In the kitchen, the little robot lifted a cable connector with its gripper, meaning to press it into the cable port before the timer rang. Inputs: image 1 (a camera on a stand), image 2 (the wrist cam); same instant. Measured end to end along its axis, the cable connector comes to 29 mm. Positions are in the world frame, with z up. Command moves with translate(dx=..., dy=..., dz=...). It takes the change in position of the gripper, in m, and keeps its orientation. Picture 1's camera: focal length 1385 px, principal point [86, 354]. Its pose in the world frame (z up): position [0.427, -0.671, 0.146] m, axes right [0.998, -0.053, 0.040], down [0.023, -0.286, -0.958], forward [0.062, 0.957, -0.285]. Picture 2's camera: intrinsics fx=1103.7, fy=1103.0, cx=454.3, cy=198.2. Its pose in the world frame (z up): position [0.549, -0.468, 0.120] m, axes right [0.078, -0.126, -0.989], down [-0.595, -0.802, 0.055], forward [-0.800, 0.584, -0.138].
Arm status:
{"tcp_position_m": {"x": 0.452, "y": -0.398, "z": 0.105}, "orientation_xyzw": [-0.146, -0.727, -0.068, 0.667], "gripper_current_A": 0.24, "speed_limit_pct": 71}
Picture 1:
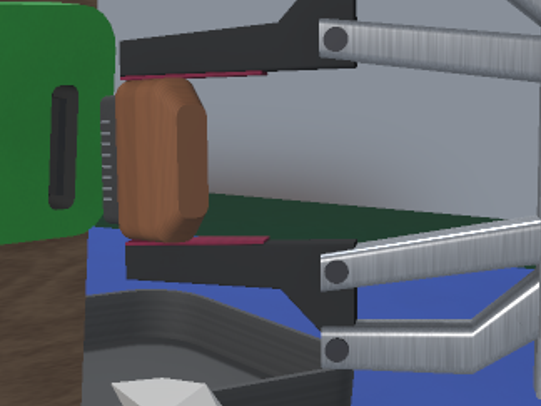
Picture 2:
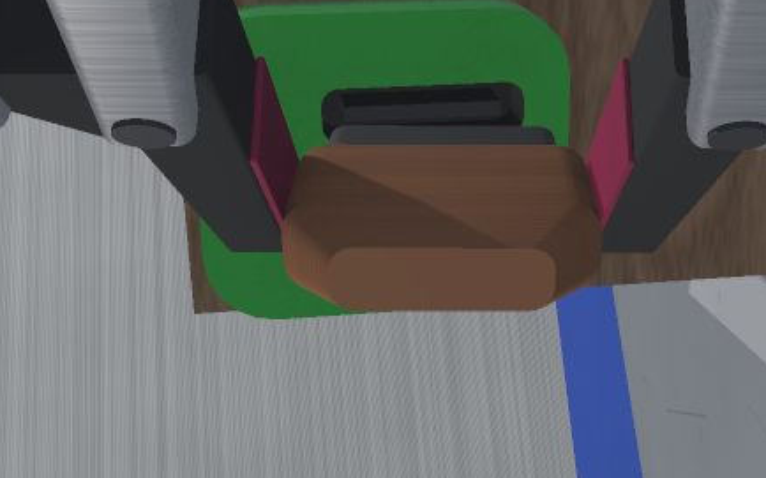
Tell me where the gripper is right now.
{"x": 0.452, "y": -0.398, "z": 0.105}
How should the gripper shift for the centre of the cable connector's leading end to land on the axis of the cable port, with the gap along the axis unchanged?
translate(dx=0.000, dy=0.000, dz=0.000)
